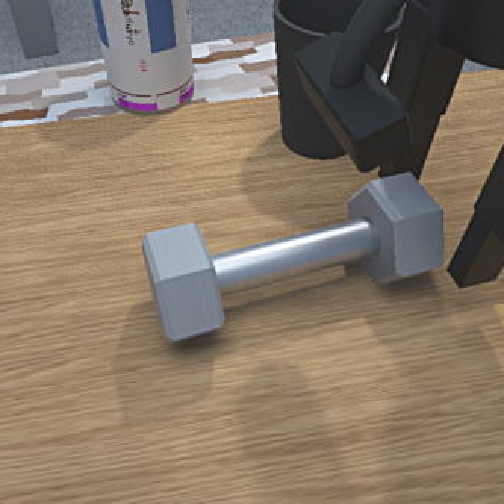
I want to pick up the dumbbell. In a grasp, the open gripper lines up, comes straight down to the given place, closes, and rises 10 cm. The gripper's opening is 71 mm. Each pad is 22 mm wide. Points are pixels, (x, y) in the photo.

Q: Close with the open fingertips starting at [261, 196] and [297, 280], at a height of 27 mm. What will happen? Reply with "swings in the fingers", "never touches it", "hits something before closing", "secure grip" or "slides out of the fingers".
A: secure grip
